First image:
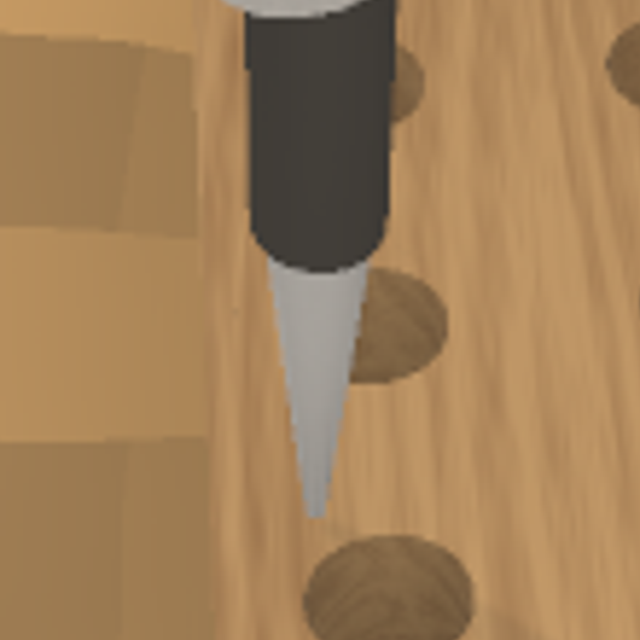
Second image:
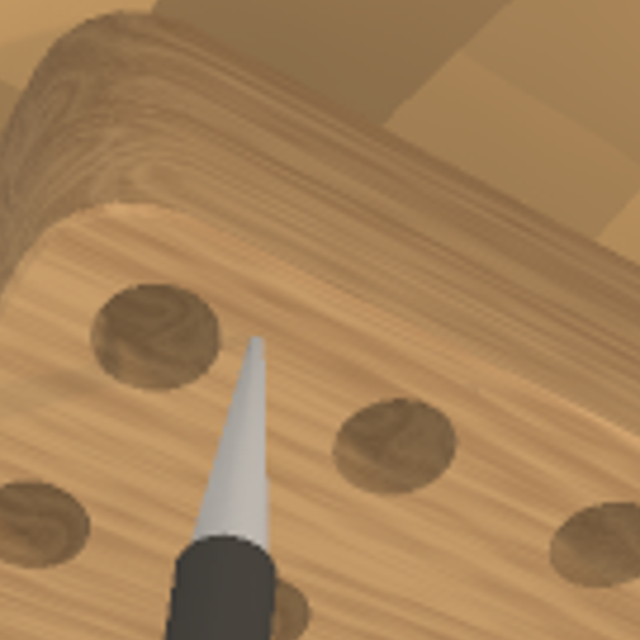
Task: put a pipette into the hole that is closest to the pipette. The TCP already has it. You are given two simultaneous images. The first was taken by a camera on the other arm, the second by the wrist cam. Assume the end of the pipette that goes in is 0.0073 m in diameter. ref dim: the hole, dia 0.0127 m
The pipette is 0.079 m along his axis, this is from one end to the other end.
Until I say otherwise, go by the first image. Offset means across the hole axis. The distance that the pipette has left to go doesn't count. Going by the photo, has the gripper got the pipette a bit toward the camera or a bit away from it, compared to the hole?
A bit away from the camera, 8.4 mm.
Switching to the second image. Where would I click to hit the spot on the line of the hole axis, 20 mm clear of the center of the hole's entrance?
(154, 479)
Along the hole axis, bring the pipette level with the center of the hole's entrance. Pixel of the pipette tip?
(256, 336)
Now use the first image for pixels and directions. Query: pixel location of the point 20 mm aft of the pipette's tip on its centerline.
(317, 332)
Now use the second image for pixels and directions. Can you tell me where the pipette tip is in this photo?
(256, 342)
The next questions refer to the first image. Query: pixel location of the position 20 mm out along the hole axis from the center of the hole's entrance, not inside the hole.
(376, 408)
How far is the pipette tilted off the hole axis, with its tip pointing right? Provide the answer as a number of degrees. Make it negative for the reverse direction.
-4
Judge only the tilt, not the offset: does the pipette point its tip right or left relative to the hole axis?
Left
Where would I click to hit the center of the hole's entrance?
(389, 600)
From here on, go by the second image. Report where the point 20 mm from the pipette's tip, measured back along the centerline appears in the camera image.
(237, 485)
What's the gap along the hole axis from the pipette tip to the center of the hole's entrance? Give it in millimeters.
0.9 mm
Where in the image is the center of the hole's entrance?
(155, 338)
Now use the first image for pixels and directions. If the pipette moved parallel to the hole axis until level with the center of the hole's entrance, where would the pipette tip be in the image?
(316, 518)
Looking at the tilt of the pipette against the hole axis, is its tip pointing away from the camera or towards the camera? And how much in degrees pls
5° away
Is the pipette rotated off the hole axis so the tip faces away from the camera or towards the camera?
Away
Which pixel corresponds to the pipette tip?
(315, 510)
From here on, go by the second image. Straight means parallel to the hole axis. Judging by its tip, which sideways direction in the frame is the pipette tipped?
Right
